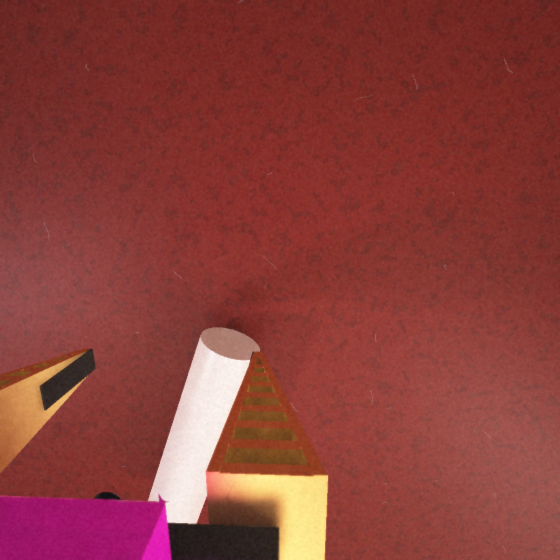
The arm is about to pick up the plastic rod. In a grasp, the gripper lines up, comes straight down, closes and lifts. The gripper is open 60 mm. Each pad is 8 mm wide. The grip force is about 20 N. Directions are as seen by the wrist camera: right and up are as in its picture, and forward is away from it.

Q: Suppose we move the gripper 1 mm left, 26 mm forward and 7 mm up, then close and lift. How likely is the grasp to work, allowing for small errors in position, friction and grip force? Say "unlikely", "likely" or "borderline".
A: unlikely

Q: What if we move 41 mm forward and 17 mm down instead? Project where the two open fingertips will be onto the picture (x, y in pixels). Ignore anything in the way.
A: (141, 372) and (259, 375)

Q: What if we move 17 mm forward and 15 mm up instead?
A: (117, 314) and (256, 316)

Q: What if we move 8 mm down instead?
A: (94, 379) and (252, 382)

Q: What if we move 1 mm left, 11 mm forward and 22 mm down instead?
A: (107, 406) and (252, 410)
